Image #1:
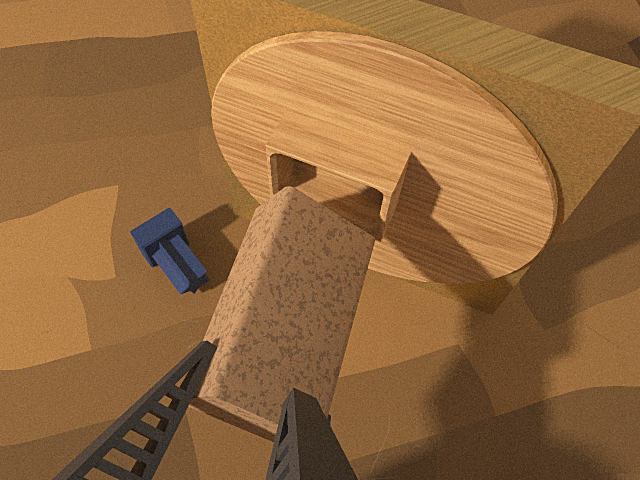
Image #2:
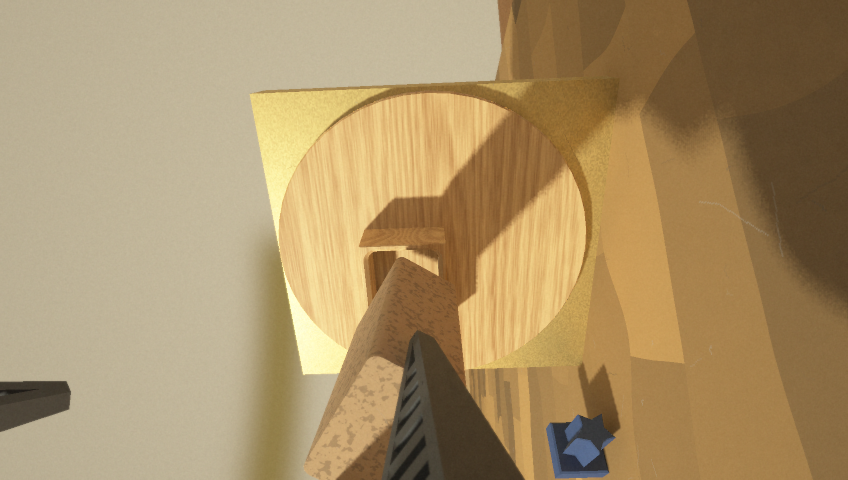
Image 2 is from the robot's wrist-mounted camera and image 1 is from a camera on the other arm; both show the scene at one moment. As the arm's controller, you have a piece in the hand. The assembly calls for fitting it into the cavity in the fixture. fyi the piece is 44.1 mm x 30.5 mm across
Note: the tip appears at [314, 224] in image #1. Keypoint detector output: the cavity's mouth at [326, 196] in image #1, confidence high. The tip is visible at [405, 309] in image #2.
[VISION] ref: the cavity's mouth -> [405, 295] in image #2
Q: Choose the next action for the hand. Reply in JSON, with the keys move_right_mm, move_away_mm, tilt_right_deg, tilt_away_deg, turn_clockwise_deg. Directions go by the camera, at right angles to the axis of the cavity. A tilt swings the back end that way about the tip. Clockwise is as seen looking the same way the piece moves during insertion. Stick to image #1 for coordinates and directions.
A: {"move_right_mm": -1.1, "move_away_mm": -0.3, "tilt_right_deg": -7, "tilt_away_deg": 3, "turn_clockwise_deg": -32}
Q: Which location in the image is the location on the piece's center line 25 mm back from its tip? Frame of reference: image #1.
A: [297, 277]
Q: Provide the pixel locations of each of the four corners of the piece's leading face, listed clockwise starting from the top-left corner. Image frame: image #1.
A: [252, 210], [288, 184], [378, 239], [336, 259]
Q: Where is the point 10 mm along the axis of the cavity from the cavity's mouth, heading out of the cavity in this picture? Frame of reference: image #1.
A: [316, 215]
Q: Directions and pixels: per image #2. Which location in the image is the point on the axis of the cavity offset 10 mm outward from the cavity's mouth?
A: [404, 306]
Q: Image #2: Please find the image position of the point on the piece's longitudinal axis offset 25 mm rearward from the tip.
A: [400, 336]
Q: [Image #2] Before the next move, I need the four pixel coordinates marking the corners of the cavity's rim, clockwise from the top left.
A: [366, 253], [438, 250], [440, 334], [375, 336]
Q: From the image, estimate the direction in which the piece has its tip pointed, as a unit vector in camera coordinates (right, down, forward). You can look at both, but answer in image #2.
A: [0.03, -0.27, 0.96]
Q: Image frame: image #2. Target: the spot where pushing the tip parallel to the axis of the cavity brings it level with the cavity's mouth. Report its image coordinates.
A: [406, 293]
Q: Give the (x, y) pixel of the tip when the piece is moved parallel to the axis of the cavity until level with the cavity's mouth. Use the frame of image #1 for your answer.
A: [328, 198]
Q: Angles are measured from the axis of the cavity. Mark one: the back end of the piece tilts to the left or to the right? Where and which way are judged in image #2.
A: left
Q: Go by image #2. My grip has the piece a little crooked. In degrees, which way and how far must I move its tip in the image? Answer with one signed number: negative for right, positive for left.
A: 2.3°
